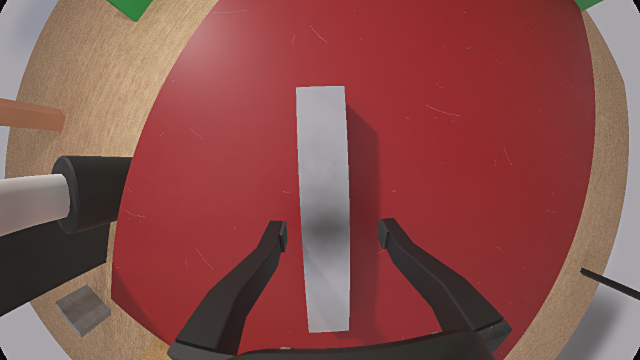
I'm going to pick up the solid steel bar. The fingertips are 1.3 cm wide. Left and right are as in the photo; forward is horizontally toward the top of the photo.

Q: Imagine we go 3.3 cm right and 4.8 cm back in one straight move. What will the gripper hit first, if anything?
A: The solid steel bar
